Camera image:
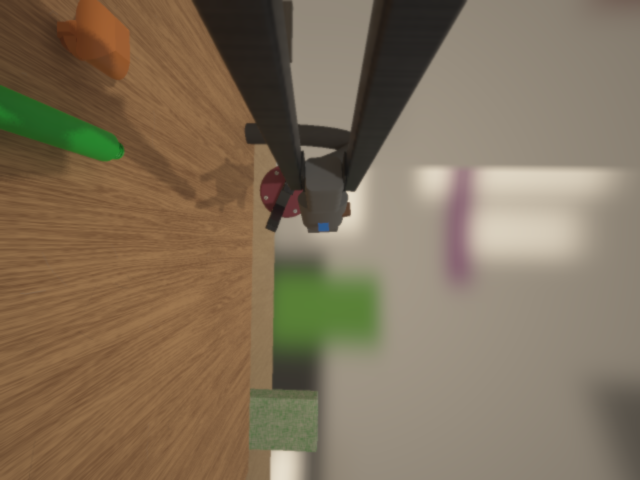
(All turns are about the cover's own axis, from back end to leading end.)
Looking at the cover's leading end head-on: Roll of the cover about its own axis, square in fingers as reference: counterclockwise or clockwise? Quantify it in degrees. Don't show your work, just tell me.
4.3° clockwise
